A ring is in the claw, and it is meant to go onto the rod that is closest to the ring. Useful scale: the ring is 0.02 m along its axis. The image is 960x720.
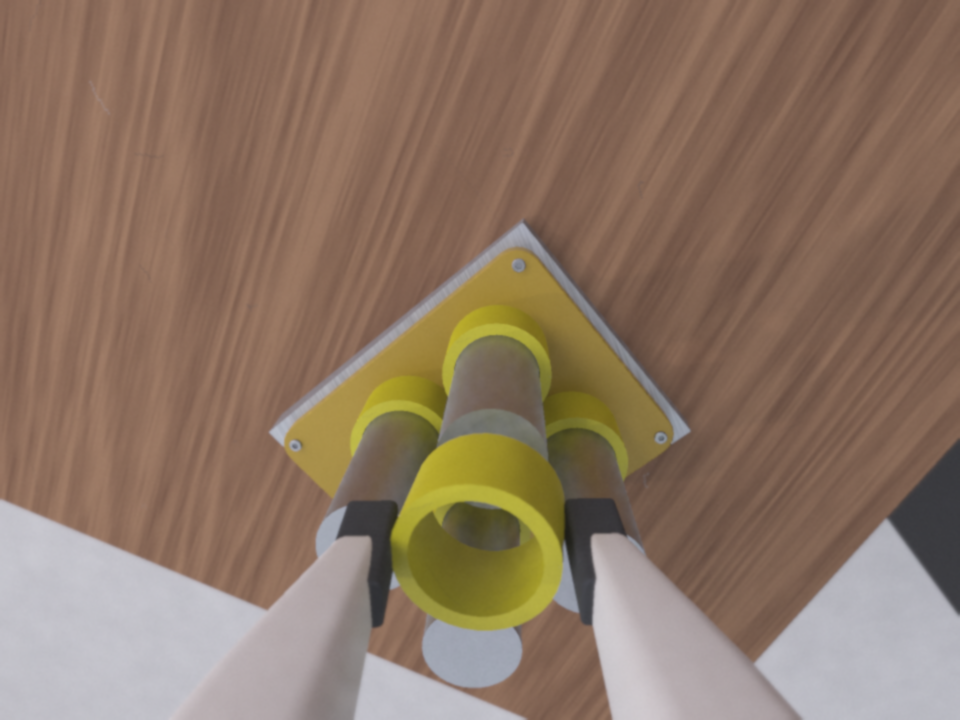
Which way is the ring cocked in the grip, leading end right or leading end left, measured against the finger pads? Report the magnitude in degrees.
8° right
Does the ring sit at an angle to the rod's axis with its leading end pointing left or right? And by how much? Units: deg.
5° right
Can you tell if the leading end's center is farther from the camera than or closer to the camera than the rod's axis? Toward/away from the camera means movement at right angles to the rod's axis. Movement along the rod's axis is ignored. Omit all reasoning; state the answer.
Farther
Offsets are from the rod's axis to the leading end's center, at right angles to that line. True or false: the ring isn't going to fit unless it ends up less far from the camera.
True
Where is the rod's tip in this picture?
(491, 460)
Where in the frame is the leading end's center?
(488, 500)
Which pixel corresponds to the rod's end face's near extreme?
(494, 409)
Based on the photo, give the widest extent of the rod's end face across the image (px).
112
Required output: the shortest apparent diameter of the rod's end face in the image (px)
99
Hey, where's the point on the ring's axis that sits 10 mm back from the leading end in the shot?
(482, 528)
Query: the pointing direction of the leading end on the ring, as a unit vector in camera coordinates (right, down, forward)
[0.14, -0.34, 0.93]
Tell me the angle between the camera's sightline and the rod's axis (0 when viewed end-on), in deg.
29
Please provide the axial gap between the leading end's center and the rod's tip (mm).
8
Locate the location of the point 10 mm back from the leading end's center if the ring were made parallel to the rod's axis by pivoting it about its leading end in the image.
(486, 528)
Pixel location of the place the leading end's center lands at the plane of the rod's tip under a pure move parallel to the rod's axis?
(489, 480)
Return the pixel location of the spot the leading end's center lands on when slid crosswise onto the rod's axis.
(490, 479)
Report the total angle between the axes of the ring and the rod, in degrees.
5
